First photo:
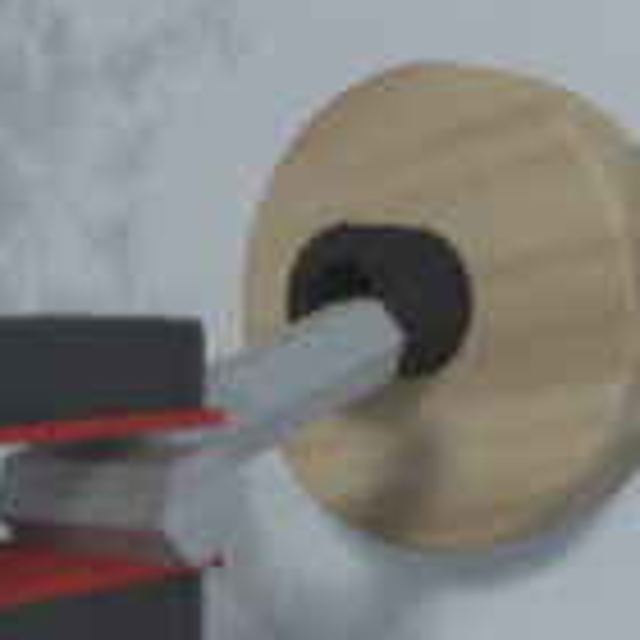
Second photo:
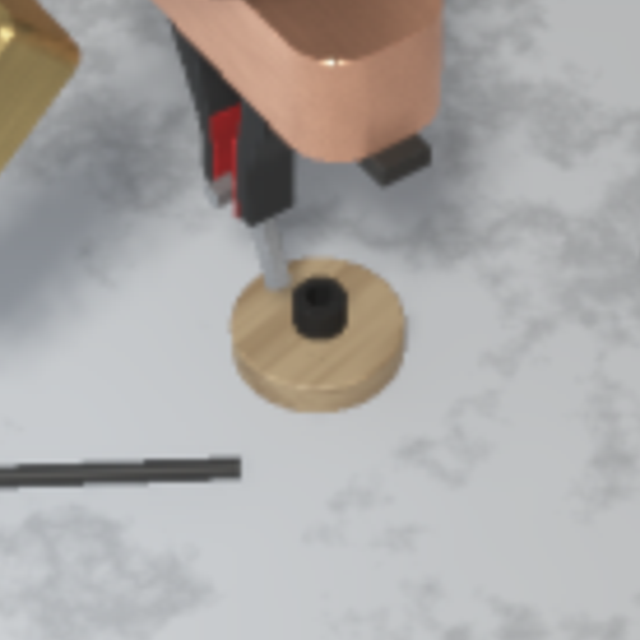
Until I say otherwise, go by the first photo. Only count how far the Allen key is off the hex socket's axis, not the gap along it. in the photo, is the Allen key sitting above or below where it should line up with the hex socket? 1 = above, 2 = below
2
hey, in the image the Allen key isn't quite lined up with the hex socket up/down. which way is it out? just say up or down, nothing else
down
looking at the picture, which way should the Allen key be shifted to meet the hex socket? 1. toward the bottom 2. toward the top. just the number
2
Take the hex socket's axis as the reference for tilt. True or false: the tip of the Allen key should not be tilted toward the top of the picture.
True
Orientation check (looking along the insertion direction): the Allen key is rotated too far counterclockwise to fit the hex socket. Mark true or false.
False
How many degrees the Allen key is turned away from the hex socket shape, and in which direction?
10° clockwise
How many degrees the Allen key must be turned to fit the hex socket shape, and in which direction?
10° counterclockwise
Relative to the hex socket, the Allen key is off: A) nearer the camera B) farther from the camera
A
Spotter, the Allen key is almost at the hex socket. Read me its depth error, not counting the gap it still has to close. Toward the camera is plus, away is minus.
+10.0 mm
